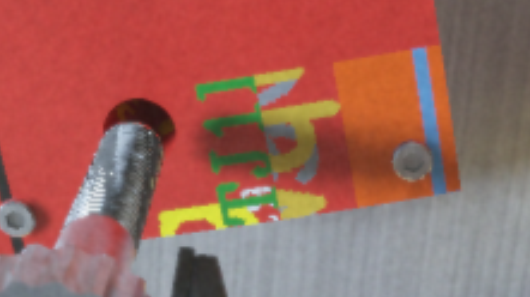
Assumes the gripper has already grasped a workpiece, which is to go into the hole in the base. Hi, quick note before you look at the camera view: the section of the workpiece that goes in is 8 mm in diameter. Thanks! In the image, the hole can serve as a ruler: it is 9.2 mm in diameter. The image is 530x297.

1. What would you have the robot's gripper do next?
It's lined up and straight, so push it straight in.
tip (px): (132, 151)
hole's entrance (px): (139, 133)
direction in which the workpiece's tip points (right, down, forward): [0.05, -0.17, 0.98]
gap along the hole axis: 7.5 mm
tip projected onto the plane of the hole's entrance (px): (139, 130)
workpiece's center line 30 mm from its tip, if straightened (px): (92, 260)
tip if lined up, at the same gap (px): (131, 154)
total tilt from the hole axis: 0°
